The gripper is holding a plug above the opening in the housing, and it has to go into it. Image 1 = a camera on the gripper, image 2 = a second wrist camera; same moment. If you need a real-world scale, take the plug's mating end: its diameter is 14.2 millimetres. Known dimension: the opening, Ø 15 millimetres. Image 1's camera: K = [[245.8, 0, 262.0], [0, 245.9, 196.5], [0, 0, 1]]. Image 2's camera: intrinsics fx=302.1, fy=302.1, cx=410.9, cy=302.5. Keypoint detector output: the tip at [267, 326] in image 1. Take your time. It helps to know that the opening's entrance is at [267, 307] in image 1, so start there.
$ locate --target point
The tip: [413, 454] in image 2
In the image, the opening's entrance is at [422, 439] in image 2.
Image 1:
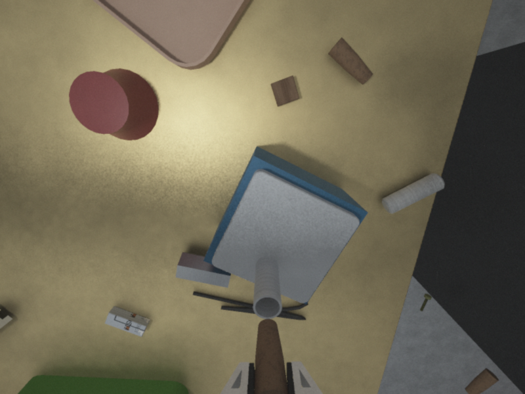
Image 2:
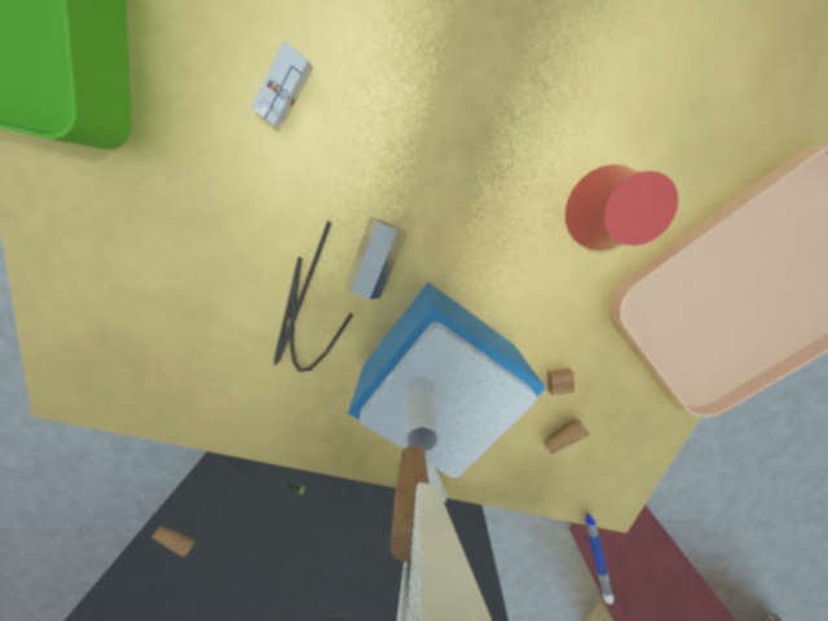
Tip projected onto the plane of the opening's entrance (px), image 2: [413, 438]
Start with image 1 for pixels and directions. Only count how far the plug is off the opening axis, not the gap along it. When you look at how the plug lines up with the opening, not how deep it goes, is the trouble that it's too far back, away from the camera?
Yes
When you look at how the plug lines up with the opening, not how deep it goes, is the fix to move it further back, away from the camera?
No
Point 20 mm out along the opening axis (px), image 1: [267, 335]
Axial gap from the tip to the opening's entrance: 10 mm
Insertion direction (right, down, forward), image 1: [0.01, -0.31, 0.95]
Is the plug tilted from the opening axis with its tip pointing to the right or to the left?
Left
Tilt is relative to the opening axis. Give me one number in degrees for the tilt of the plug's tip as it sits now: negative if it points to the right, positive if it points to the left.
+2°
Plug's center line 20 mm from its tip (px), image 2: [413, 494]
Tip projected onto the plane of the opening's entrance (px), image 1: [267, 313]
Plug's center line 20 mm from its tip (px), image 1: [269, 359]
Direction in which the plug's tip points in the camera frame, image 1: [-0.02, -0.31, 0.95]
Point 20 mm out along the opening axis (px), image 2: [423, 473]
